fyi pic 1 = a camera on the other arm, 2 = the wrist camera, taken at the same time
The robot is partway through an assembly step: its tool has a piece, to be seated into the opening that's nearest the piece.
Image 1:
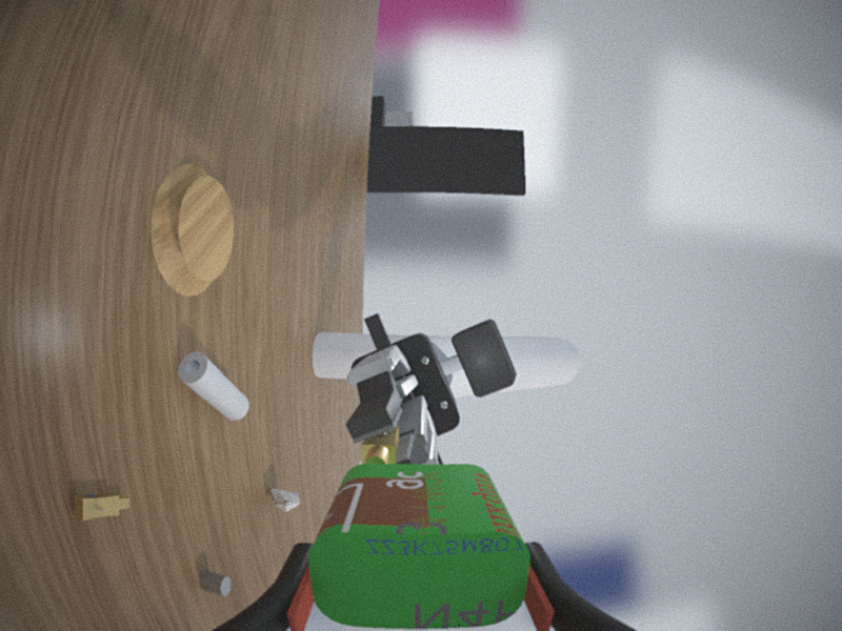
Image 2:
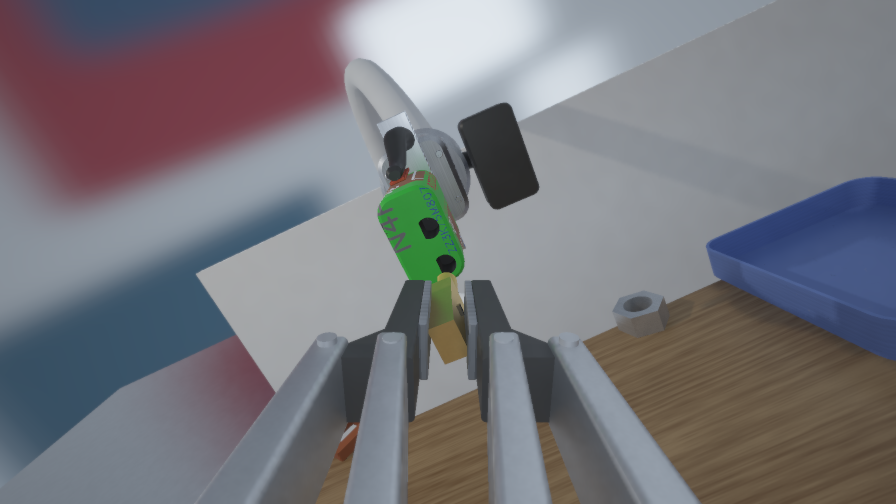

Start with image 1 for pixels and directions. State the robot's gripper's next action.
It's lined up and straight, so push it straight in.
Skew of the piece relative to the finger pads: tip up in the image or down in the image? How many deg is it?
down, 1 degree
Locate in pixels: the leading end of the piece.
(375, 467)
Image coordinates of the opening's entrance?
(369, 487)
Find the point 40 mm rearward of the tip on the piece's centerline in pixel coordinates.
(383, 435)
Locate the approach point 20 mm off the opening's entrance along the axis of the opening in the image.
(375, 465)
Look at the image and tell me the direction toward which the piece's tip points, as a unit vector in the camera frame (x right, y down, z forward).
[0.02, -0.04, -1.00]
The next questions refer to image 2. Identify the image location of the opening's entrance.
(445, 264)
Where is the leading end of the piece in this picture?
(446, 281)
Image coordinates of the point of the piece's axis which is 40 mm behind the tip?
(448, 336)
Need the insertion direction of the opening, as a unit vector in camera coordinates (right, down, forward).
[-0.02, -0.34, 0.94]
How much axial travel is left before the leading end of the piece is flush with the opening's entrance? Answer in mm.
17.8 mm
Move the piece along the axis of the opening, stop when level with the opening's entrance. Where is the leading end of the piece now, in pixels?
(445, 264)
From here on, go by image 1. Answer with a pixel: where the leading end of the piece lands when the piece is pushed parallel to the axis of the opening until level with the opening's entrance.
(369, 487)
